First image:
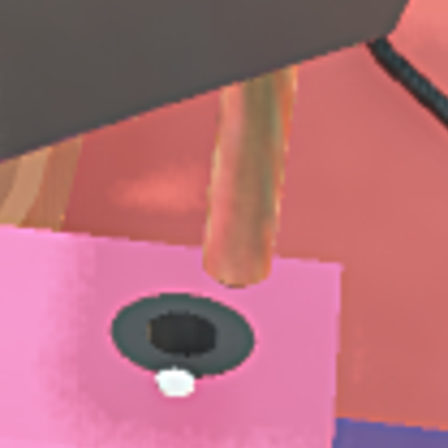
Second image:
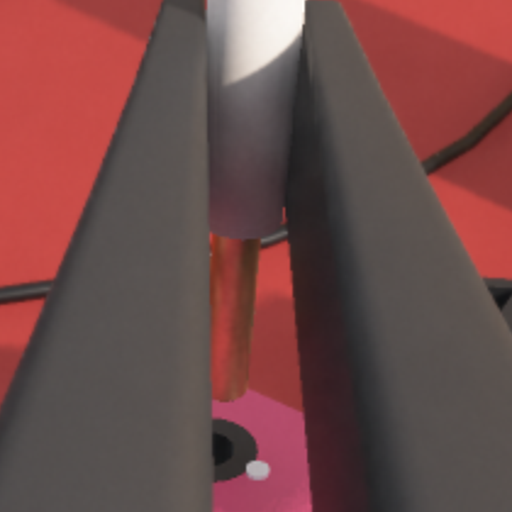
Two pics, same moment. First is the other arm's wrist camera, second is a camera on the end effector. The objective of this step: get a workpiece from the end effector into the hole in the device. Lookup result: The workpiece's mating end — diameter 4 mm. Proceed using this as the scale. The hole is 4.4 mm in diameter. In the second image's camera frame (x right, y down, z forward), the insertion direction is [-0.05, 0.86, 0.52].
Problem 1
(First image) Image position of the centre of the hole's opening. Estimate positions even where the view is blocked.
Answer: (182, 334)
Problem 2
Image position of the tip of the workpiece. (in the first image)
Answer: (235, 273)
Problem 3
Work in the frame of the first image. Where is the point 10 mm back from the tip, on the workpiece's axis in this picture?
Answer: (253, 126)
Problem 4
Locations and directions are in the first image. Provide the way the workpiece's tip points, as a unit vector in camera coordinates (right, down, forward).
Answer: [-0.05, 0.85, 0.52]
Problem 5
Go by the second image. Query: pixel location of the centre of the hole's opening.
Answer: (208, 449)
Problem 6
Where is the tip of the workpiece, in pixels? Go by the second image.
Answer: (223, 391)
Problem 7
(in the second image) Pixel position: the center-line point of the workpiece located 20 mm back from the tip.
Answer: (240, 193)
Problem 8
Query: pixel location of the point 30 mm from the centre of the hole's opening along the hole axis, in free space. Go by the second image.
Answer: (219, 147)
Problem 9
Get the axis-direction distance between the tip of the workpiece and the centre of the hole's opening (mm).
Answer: 4
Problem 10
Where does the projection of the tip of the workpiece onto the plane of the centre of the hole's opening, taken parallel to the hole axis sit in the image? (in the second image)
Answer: (222, 431)
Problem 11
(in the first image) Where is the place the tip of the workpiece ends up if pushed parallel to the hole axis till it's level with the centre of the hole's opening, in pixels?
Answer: (229, 335)
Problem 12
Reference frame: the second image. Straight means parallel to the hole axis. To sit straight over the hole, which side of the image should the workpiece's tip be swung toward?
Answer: Right
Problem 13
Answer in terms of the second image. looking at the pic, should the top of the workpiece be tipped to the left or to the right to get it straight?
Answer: left
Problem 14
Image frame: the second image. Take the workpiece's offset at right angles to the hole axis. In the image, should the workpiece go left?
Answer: Yes
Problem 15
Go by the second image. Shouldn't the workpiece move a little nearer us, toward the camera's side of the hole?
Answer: Yes
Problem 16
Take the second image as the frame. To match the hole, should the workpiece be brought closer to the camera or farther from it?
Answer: Closer
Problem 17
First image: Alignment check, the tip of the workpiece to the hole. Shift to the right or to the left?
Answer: left
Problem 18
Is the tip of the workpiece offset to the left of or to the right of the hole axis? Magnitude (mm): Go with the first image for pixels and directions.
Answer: 3 mm right
